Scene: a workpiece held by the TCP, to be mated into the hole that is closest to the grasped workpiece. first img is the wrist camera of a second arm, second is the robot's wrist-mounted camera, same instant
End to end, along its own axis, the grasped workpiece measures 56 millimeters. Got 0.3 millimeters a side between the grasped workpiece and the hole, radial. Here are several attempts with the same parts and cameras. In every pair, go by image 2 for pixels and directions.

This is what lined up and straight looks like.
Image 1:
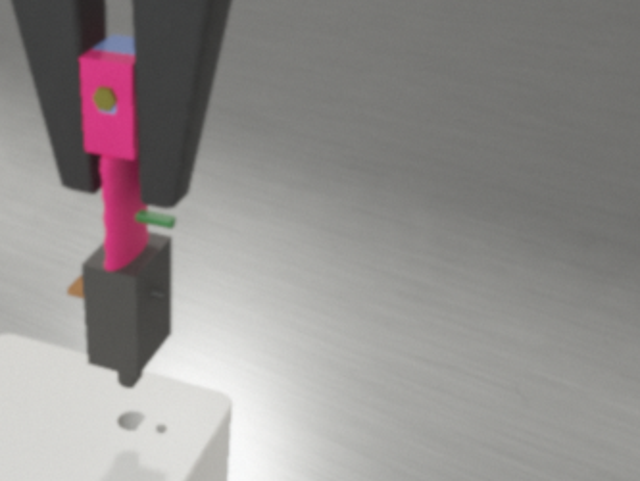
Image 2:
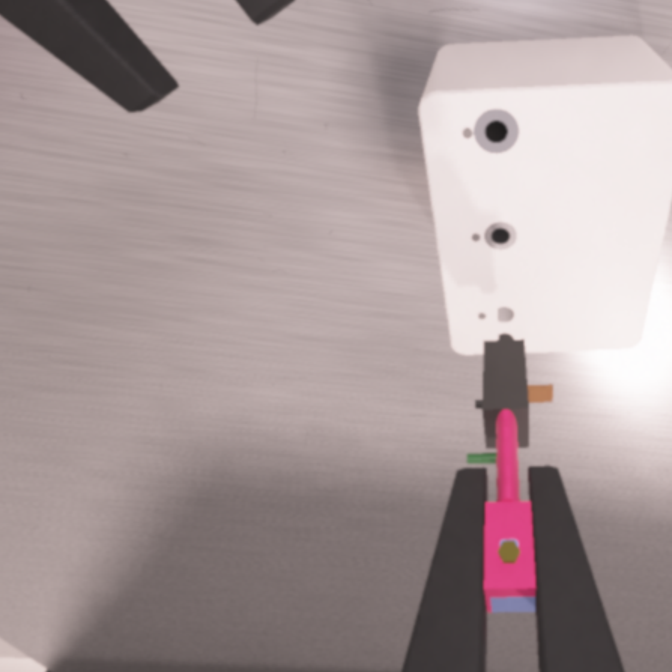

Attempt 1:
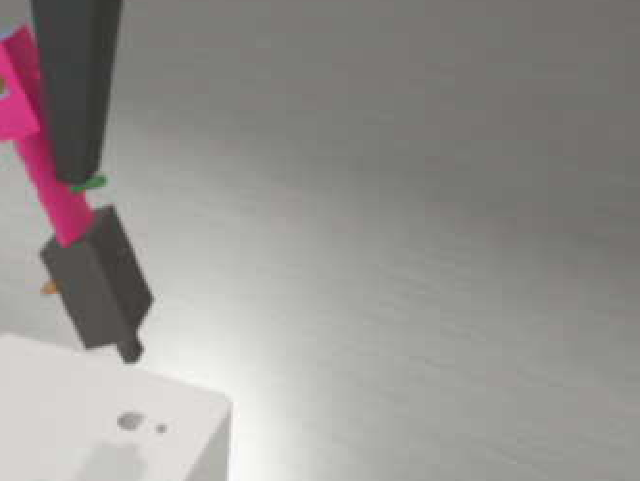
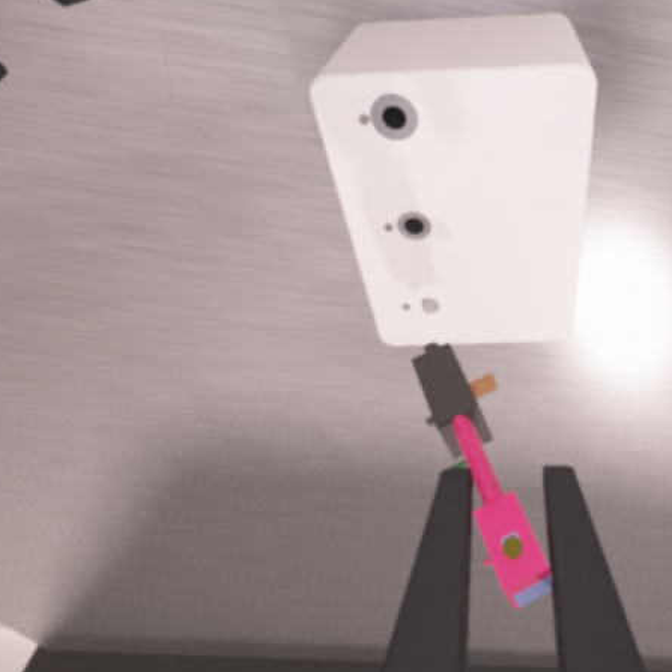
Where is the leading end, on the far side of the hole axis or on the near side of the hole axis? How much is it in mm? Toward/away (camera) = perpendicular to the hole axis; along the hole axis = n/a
Far side, 3.6 mm

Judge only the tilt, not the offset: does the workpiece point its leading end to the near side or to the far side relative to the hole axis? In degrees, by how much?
Far side, 7 deg

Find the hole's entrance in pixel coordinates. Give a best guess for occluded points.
[428, 306]

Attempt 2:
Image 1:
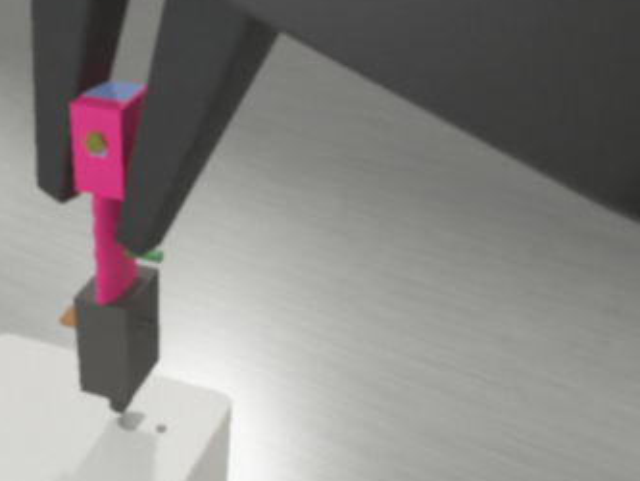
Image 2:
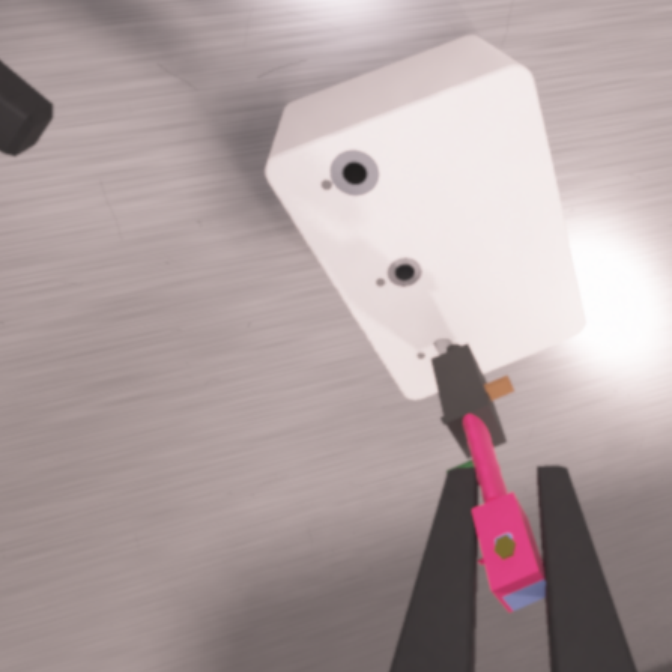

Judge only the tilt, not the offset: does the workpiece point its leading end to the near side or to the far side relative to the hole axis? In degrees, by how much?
0 deg

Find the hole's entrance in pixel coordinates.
[442, 346]

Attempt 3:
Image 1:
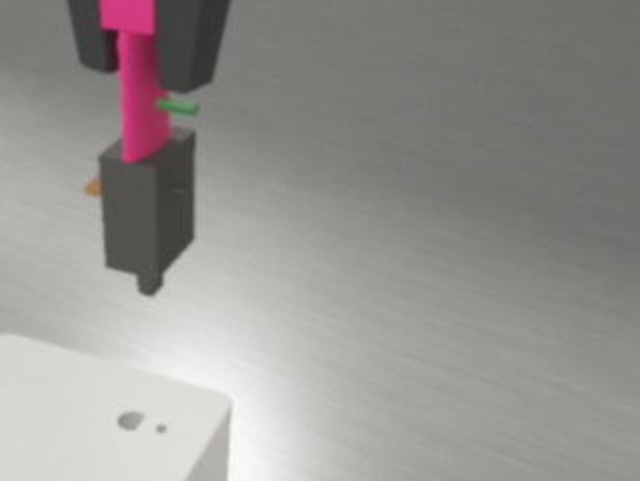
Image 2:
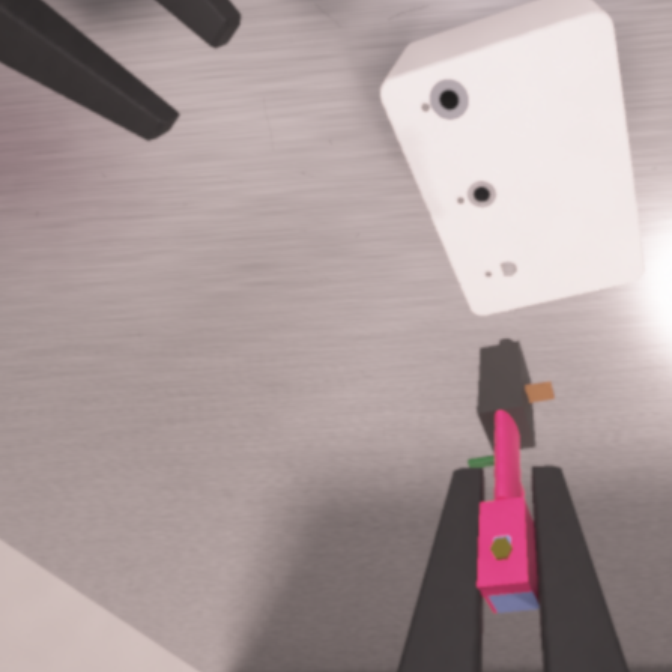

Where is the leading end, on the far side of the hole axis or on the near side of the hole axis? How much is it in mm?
Far side, 4.7 mm

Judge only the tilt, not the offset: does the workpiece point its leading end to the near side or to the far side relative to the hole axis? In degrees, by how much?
Far side, 1 deg

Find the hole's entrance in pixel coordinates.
[507, 269]

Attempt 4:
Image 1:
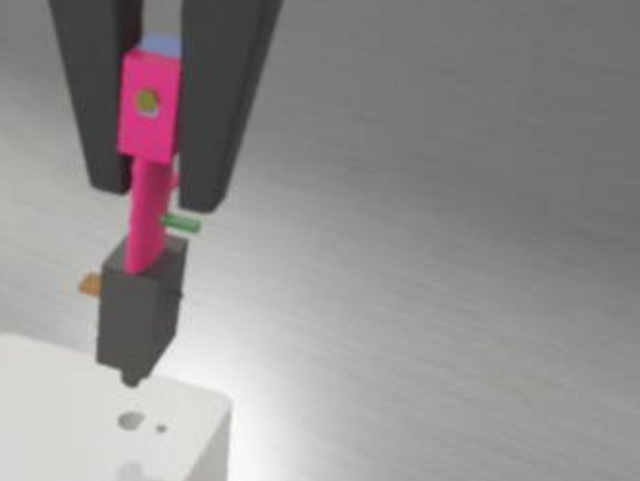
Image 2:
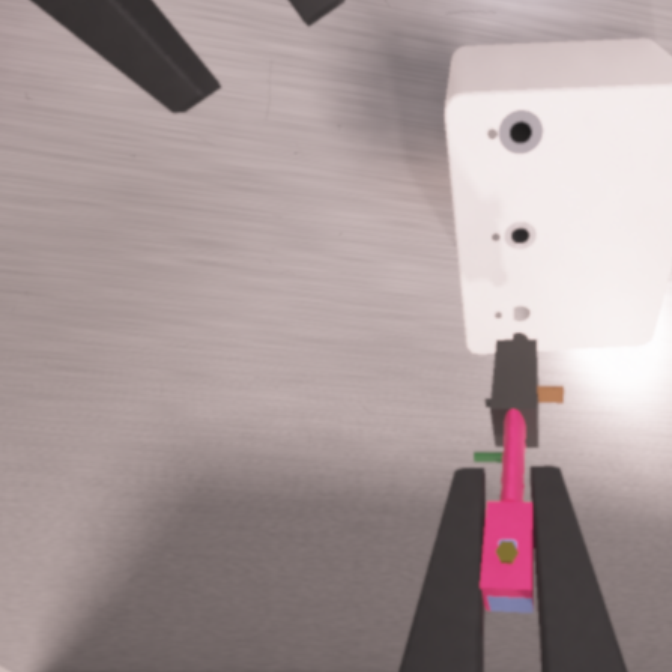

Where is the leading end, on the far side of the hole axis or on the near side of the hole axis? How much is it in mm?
Near side, 1.1 mm

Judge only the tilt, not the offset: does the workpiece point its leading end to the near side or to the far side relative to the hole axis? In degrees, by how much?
0 deg

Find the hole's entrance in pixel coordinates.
[520, 313]
